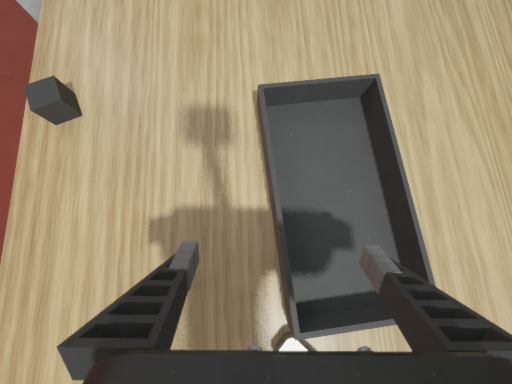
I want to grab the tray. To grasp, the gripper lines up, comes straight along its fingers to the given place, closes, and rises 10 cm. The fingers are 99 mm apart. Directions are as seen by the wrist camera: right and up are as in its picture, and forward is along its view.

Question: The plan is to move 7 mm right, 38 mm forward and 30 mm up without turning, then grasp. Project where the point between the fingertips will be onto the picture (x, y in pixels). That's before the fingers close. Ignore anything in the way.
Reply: [284, 201]

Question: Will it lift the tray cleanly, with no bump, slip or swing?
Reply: Yes

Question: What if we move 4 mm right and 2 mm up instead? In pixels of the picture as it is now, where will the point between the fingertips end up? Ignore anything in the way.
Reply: [287, 248]

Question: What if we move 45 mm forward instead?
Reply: [274, 237]
